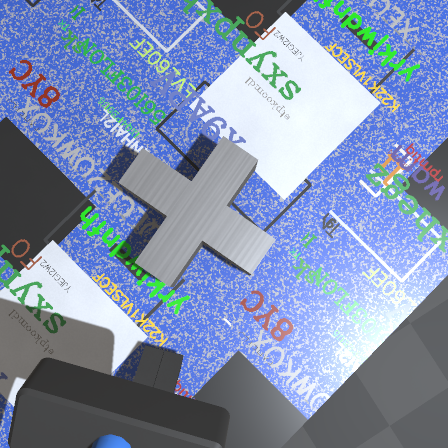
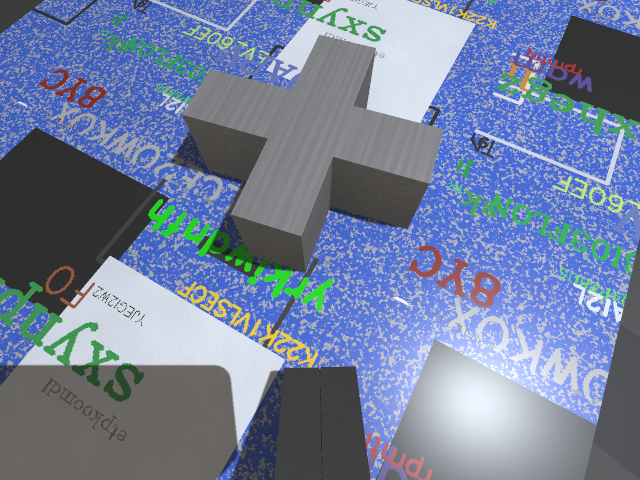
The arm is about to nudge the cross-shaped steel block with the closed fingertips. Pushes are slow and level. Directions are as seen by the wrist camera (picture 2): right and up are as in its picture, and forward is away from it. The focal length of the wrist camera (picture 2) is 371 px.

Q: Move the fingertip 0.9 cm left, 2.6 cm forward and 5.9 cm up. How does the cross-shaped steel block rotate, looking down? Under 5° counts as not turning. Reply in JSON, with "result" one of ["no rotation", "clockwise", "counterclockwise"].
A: {"result": "clockwise"}
